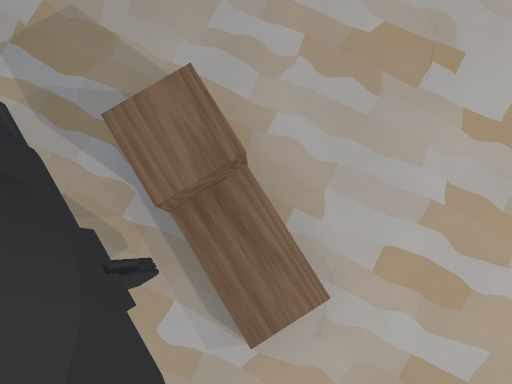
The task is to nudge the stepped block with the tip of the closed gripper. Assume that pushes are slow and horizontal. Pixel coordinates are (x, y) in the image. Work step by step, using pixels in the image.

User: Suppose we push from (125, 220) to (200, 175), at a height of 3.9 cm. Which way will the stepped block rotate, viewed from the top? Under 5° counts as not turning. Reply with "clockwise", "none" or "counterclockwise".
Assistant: Center of mass: (204, 182)
The line of the push goes through the center of mass.
That leaves almost no lever to turn it.
Answer: none
